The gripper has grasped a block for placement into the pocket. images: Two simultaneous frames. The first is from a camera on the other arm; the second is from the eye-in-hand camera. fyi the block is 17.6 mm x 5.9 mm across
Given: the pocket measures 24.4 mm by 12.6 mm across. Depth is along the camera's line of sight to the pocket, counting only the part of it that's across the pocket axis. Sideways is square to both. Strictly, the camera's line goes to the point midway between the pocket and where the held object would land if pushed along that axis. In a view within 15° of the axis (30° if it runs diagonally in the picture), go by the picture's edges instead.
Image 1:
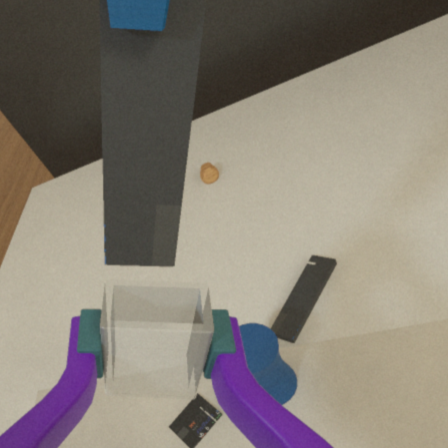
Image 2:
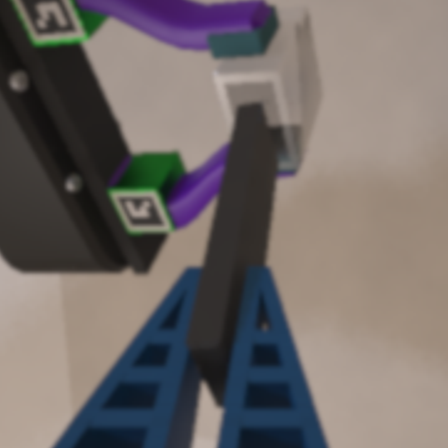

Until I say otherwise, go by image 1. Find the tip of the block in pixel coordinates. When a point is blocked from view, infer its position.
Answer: (139, 261)
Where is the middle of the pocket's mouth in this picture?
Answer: (156, 303)
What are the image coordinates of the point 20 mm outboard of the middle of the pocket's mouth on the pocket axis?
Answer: (161, 249)
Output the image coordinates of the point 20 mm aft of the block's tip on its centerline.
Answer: (142, 189)
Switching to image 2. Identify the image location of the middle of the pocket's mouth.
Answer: (258, 124)
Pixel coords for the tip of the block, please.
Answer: (259, 132)
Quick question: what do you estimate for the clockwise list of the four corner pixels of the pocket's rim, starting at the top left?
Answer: (223, 83), (272, 81), (290, 162), (245, 163)
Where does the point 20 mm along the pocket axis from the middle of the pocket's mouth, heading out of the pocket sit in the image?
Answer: (239, 170)
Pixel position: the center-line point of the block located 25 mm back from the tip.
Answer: (248, 197)
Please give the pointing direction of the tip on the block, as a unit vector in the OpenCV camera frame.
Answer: [0.00, -0.68, 0.73]
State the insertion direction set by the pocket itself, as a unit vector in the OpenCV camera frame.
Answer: [0.14, -0.68, 0.72]
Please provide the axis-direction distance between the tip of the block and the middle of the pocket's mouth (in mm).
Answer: 12
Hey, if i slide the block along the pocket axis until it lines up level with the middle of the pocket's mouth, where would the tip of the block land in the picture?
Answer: (270, 106)
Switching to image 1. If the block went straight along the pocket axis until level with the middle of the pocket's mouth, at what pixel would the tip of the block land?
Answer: (138, 291)
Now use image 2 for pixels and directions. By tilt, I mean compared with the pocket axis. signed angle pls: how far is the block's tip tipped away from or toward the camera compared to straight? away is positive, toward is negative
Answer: +4°
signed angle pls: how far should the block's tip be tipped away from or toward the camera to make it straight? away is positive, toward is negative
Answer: -4°
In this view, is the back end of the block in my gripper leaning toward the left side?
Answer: No
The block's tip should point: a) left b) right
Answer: b
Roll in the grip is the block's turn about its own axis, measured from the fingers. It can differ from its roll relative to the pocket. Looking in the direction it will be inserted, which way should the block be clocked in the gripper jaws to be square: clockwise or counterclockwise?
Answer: Clockwise
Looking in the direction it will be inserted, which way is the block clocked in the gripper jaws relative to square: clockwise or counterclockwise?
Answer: Counterclockwise
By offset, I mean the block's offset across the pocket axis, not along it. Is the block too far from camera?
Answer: No
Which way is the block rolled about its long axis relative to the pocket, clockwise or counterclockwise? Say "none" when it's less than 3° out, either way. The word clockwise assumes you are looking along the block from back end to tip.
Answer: none
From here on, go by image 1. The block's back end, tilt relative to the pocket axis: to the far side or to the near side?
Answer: far side
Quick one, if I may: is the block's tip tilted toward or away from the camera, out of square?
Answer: Toward
